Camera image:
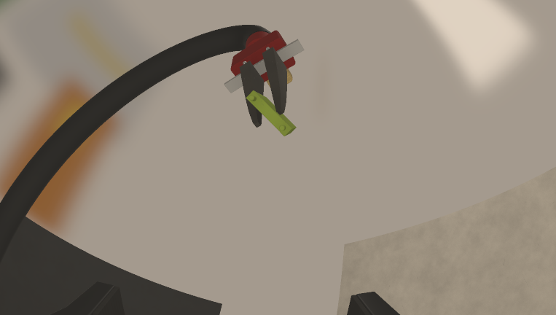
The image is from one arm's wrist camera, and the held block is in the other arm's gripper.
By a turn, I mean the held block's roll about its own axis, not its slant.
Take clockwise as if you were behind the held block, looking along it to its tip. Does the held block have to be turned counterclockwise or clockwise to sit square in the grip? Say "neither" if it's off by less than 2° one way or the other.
counterclockwise

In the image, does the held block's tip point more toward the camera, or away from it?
toward
